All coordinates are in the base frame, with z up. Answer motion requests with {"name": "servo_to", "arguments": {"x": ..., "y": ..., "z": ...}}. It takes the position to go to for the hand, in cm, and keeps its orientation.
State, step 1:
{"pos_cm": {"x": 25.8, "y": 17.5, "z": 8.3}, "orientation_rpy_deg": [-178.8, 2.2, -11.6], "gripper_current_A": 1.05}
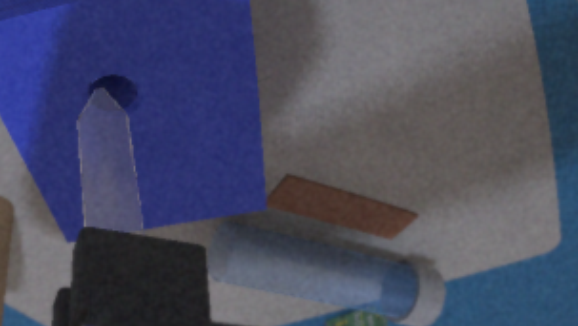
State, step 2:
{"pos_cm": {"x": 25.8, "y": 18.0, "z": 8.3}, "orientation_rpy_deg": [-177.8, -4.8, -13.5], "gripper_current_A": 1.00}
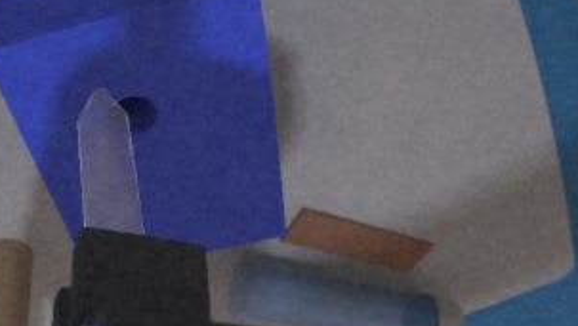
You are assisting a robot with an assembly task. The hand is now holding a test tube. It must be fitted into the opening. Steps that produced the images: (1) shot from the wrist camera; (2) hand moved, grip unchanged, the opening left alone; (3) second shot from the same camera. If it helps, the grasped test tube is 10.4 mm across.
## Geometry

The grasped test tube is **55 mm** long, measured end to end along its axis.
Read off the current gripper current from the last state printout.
1.00 A
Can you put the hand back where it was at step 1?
{"name": "servo_to", "arguments": {"x": 25.8, "y": 17.5, "z": 8.3}}
